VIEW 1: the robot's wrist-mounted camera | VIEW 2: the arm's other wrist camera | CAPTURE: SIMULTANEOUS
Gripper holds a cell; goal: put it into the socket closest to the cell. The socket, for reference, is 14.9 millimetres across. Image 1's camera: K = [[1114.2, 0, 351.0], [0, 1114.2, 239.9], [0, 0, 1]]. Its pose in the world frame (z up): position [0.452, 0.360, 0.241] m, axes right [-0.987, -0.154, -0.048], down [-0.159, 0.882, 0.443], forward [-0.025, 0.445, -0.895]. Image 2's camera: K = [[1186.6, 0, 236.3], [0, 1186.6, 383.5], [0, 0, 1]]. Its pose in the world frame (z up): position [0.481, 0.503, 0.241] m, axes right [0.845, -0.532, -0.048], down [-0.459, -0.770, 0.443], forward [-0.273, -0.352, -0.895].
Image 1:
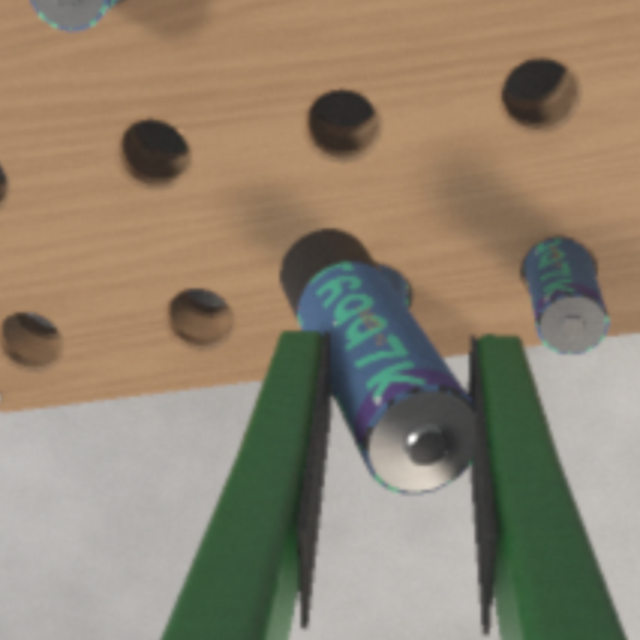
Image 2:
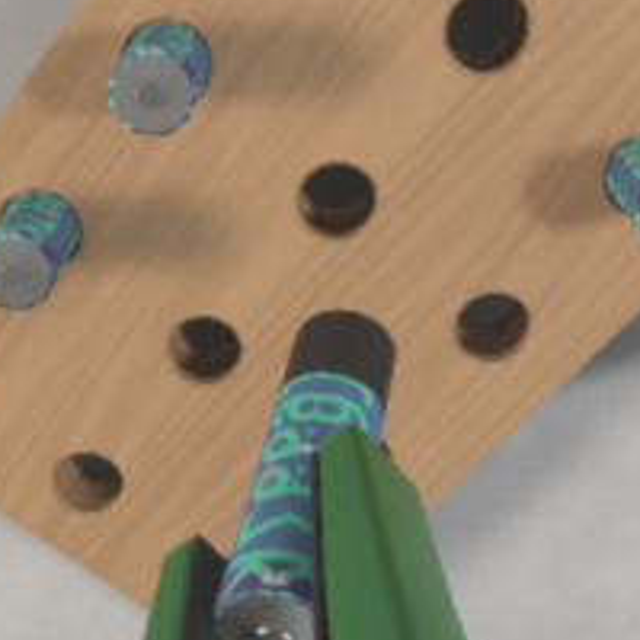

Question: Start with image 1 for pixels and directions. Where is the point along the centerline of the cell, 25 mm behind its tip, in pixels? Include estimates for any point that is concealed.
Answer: (367, 343)
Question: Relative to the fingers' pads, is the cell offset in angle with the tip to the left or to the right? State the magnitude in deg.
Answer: left, 17°
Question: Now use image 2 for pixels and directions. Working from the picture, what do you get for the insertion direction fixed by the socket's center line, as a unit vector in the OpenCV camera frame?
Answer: [0.05, -0.44, 0.90]
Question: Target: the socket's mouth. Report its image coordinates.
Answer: (337, 203)
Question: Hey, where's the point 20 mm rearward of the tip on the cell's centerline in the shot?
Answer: (321, 447)
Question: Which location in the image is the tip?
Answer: (345, 349)
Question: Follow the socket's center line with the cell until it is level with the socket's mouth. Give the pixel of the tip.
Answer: (333, 207)
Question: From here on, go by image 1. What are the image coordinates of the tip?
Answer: (325, 271)
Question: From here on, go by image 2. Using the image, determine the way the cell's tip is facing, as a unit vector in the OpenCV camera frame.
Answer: [0.22, -0.64, 0.74]
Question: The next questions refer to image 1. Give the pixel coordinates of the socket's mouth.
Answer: (342, 125)
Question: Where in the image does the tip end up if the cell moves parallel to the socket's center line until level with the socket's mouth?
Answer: (346, 125)
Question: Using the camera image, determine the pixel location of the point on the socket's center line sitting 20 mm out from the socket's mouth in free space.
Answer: (336, 162)
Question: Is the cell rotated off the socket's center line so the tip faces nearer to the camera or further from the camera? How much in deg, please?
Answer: further, 7°
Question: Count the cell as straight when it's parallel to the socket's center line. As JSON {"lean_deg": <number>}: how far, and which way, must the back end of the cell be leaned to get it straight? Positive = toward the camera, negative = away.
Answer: {"lean_deg": -7}
